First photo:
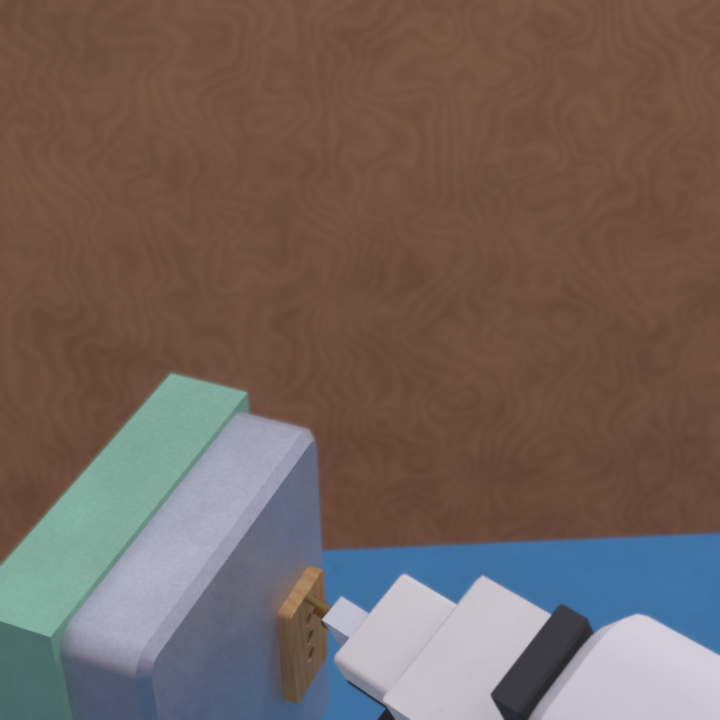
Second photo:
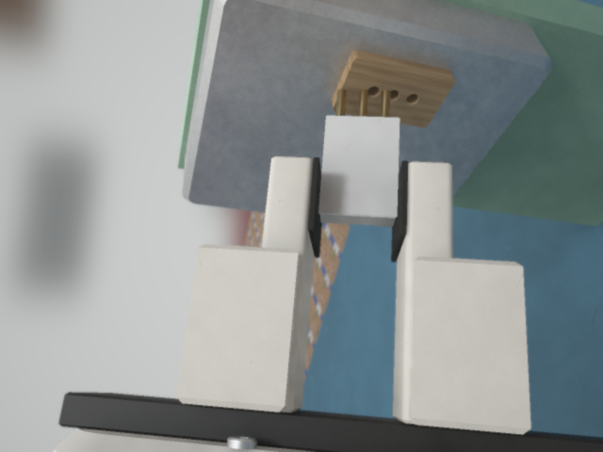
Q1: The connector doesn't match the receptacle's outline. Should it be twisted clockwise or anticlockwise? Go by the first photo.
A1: clockwise

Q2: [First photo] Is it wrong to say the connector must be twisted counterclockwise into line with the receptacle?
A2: Yes

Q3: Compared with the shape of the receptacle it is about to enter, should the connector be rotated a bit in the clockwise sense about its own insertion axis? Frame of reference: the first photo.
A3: Yes

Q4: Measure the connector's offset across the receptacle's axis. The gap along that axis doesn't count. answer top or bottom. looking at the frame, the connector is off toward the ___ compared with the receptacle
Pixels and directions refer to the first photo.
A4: top

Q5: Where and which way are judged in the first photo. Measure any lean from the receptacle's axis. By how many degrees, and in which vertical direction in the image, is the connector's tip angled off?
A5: 13° up

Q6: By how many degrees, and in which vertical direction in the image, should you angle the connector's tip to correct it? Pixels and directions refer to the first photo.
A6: 13° down

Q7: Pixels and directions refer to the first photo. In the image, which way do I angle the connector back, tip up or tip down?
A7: Tip down

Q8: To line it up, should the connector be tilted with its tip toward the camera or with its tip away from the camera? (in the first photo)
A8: Tilt it 17° with its tip toward the camera.

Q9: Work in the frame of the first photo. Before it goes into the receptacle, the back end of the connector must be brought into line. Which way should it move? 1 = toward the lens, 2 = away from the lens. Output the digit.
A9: 2

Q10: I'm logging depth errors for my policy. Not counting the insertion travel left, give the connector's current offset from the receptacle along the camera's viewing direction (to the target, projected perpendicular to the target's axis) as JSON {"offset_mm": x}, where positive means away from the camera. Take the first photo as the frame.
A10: {"offset_mm": -5.7}

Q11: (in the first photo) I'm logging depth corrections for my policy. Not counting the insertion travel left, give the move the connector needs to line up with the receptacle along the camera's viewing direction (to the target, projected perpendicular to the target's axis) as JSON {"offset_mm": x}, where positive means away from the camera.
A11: {"offset_mm": 5.7}

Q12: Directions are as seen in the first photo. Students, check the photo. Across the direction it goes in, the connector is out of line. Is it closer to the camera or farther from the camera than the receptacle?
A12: Closer
